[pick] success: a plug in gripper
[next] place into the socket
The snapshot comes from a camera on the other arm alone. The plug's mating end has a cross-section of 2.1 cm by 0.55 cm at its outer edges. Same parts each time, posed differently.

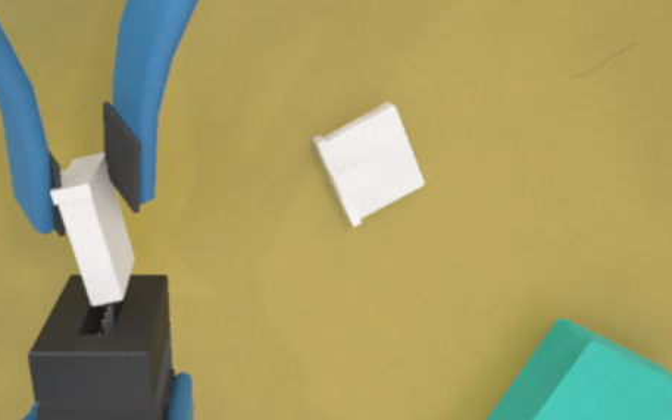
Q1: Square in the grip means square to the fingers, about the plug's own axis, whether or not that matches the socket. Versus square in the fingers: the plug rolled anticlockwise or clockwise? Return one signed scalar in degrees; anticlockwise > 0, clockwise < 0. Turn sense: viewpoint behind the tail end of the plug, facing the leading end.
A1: -30
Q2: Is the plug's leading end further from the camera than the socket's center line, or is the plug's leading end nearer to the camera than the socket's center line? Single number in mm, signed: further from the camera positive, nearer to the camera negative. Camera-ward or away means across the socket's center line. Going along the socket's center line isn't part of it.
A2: 3
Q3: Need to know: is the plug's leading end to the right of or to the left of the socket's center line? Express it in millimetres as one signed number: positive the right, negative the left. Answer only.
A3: 2
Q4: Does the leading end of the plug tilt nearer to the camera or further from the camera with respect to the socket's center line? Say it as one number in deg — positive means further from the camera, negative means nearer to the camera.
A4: -2
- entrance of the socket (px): [104, 309]

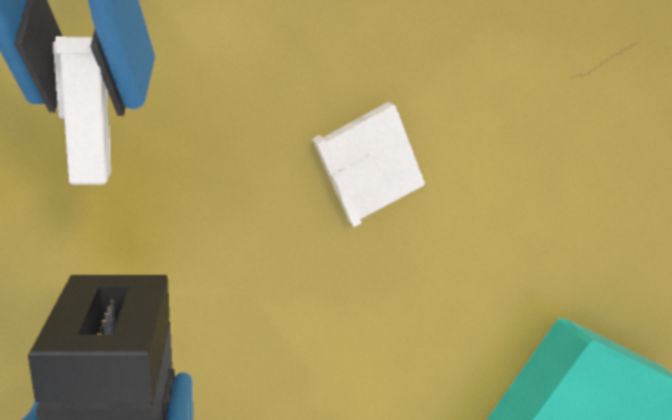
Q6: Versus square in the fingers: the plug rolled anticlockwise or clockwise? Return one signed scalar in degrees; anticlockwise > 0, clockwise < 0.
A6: 17
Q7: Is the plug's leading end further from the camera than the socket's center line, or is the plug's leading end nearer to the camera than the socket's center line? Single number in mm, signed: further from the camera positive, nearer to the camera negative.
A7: 0
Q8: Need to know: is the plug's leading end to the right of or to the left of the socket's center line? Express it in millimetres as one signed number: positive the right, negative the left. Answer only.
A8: 0
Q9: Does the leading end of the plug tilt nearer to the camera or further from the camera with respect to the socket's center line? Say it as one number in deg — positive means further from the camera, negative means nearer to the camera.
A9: -9
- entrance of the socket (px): [104, 309]
